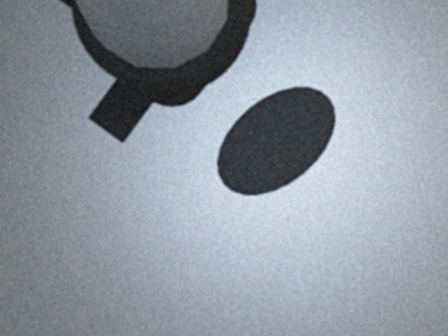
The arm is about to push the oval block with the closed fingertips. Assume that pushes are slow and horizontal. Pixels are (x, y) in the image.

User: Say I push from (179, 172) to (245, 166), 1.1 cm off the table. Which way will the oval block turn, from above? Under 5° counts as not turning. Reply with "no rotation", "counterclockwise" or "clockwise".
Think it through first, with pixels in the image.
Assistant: In the image, it goes mostly right.
The center of mass is at (276, 141).
The push's line passes below the center of mass.
Pushing right, below the center of mass, turns it counterclockwise.
Answer: counterclockwise
